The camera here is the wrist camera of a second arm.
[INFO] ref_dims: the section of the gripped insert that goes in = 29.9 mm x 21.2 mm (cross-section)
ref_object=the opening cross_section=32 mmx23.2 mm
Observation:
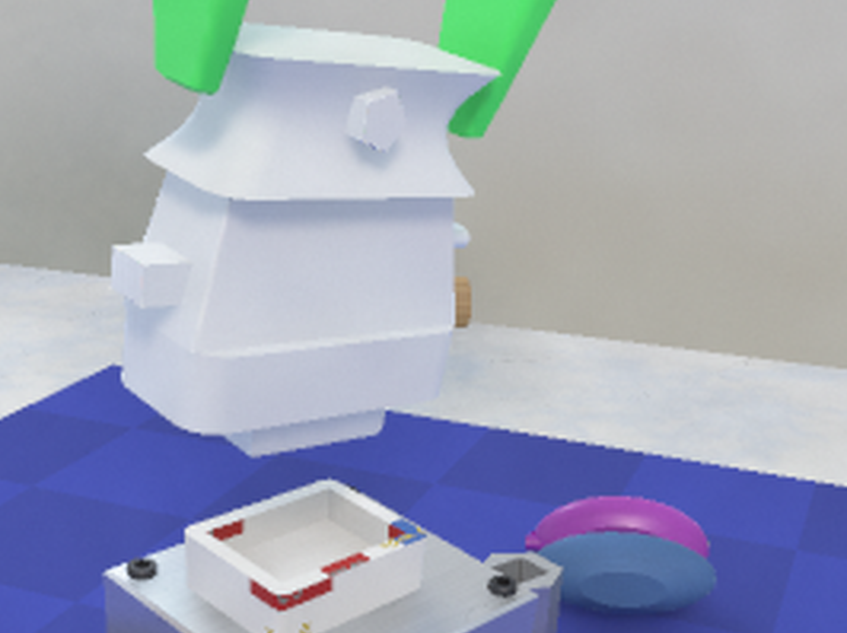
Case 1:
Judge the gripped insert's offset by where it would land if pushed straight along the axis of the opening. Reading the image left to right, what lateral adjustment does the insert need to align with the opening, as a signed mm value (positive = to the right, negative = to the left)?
+5.5 mm

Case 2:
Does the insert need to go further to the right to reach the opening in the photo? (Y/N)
Y

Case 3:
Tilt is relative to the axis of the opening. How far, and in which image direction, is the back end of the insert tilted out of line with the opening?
6° to the right

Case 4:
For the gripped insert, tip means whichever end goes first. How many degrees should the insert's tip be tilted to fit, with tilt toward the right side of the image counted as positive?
6°

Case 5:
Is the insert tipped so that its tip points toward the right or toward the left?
Its tip points toward the left.
